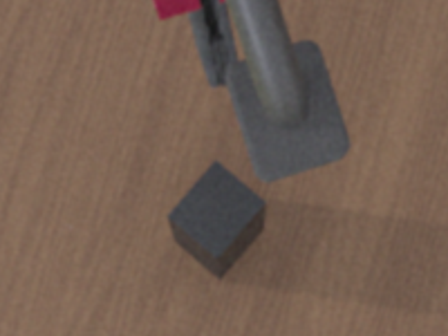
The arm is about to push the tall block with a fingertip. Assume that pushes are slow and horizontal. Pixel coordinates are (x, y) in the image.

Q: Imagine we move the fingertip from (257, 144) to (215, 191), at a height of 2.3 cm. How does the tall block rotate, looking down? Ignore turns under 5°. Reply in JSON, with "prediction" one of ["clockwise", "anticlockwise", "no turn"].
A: {"prediction": "anticlockwise"}
